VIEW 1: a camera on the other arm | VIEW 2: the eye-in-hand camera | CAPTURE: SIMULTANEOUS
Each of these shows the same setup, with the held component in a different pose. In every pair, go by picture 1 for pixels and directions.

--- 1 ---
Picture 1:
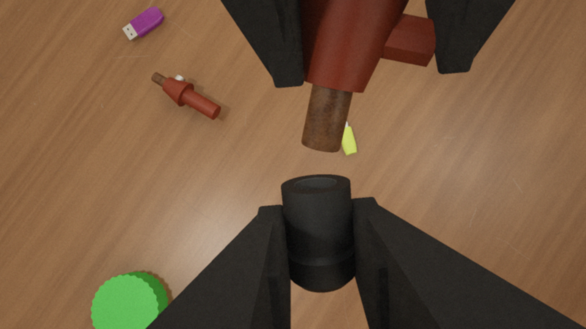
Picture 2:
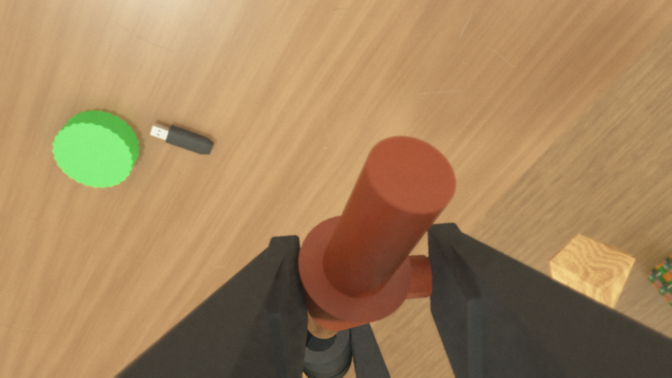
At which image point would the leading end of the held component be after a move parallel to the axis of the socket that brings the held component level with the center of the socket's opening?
(323, 182)
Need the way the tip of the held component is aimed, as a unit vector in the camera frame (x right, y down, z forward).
[-0.19, 0.94, 0.27]

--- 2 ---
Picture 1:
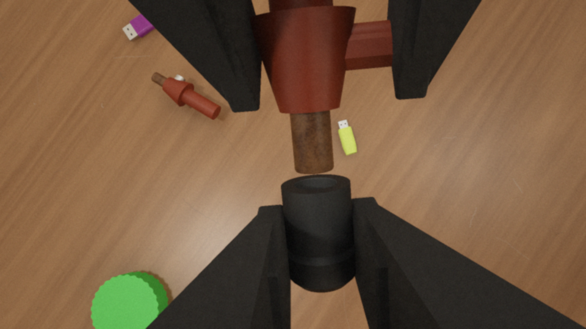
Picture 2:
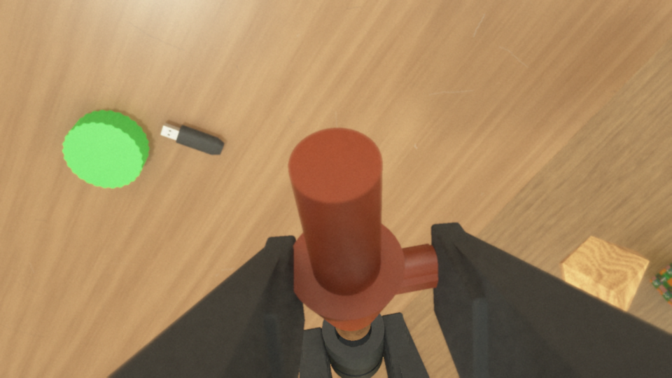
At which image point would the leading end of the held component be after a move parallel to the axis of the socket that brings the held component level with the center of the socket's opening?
(315, 183)
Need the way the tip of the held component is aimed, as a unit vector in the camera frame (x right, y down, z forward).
[0.09, 0.97, 0.23]

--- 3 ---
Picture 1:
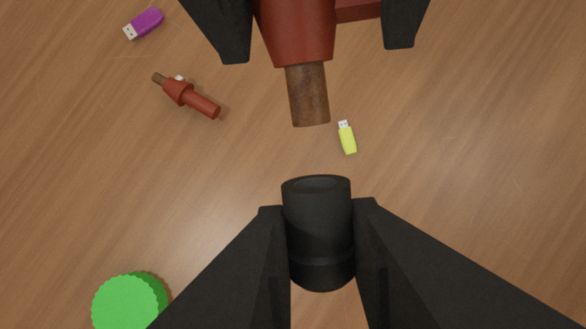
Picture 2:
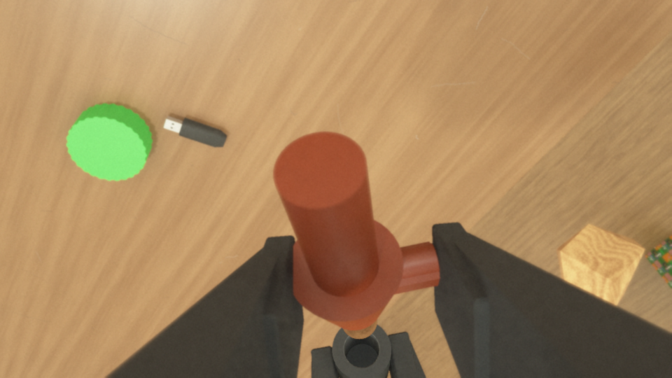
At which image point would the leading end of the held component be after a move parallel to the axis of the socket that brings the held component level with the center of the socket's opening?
(316, 179)
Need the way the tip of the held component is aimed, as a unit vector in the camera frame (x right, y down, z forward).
[0.14, 0.97, 0.18]

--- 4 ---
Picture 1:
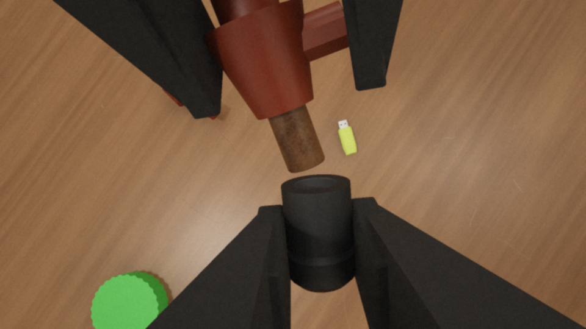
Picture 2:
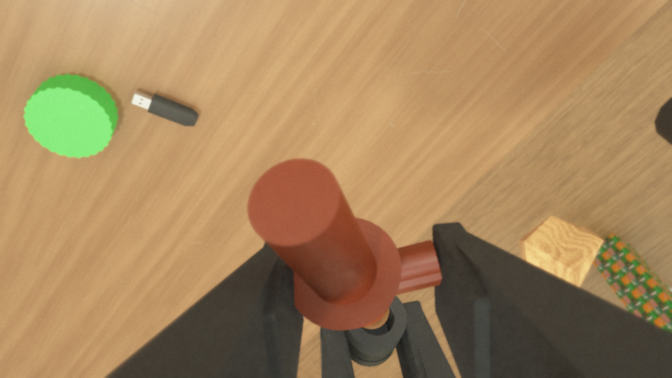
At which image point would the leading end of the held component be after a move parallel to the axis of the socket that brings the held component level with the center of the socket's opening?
(308, 183)
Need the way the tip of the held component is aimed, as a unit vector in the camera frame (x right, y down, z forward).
[0.35, 0.91, 0.22]
